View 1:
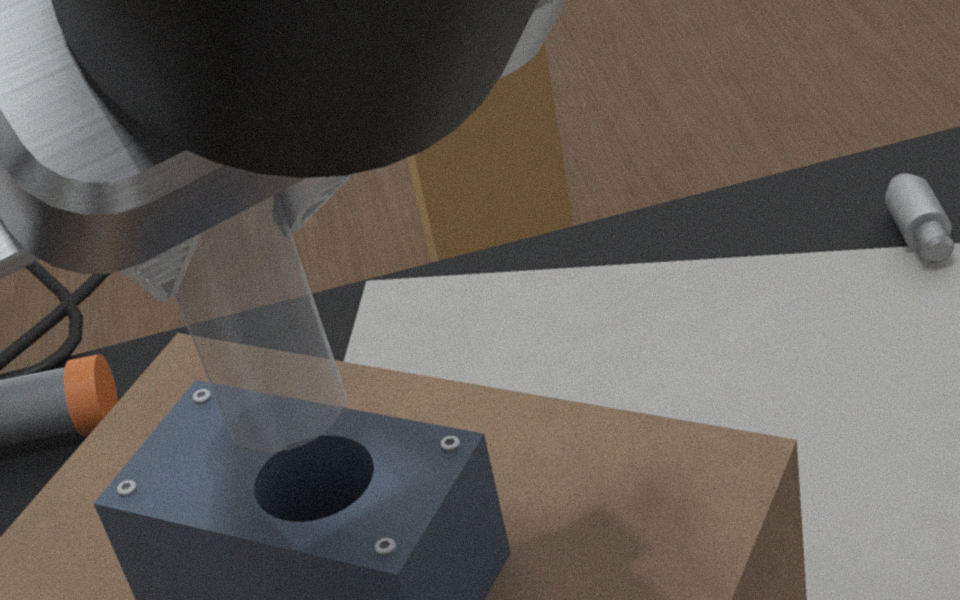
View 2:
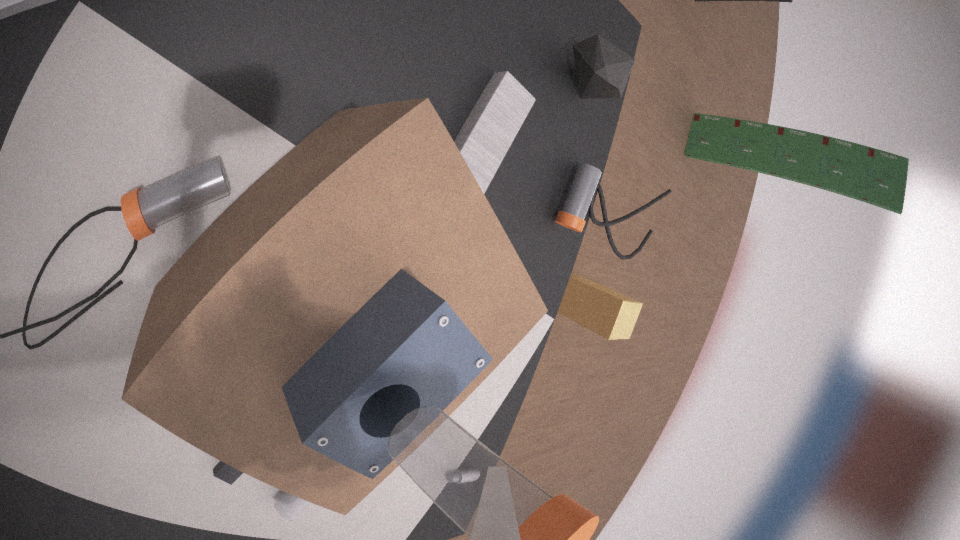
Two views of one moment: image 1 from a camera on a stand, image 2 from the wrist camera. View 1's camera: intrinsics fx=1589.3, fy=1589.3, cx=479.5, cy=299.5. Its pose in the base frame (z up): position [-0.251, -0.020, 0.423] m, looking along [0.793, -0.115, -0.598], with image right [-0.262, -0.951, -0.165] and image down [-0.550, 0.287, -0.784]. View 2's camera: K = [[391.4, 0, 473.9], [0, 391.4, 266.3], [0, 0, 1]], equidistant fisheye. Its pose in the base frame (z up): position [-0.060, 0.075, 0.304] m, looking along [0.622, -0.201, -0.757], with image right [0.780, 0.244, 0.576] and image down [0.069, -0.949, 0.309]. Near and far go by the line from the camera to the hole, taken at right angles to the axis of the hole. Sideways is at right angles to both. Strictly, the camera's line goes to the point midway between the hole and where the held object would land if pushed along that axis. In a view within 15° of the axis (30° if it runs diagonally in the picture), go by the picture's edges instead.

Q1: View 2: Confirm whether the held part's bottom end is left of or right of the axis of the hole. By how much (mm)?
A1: 2.8 mm right
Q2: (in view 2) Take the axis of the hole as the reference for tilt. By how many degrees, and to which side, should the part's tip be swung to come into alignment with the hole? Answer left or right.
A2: 6 degrees, right
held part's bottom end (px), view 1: (289, 417)
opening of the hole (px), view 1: (313, 477)
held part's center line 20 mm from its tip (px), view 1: (260, 339)
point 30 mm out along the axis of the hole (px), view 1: (280, 371)
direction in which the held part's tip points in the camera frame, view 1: [0.23, 0.82, 0.52]
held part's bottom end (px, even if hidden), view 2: (416, 433)
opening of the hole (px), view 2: (390, 412)
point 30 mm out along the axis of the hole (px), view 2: (429, 462)
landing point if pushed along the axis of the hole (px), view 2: (397, 409)
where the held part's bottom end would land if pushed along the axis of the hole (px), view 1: (306, 470)
